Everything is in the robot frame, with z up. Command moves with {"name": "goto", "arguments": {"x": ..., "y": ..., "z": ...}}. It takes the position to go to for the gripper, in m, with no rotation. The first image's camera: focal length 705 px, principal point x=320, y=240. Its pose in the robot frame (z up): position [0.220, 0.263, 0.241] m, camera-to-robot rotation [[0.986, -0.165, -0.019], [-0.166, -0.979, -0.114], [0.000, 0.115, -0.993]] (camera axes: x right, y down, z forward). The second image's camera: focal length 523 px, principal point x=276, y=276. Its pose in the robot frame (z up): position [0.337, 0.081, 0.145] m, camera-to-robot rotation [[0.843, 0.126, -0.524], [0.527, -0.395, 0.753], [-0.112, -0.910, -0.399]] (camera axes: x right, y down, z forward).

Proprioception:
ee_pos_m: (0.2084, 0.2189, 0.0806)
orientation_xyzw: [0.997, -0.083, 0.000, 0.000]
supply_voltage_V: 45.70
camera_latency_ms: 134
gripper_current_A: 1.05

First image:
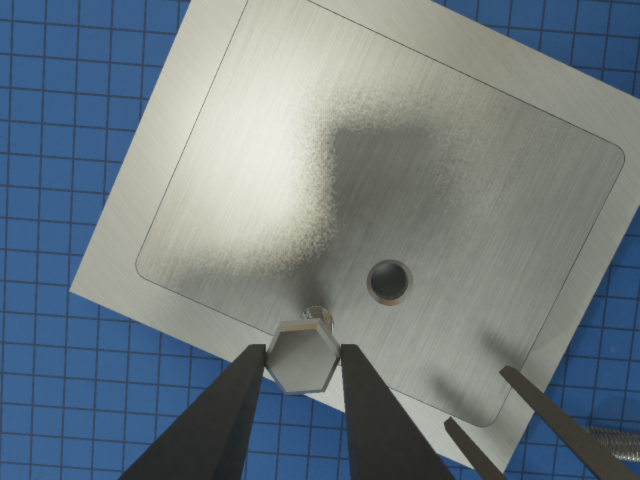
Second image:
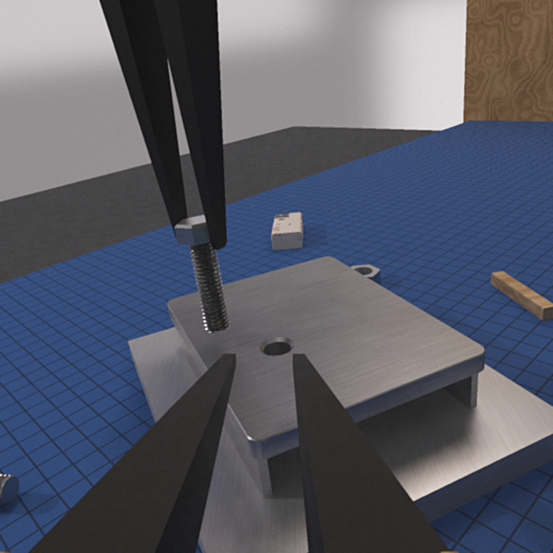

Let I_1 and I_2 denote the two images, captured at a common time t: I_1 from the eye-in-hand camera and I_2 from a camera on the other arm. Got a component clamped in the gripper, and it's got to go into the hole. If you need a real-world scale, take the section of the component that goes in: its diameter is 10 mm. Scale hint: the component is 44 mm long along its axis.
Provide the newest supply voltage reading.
45.70 V
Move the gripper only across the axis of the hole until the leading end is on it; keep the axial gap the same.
{"name": "goto", "arguments": {"x": 0.2312, "y": 0.2255, "z": 0.0806}}
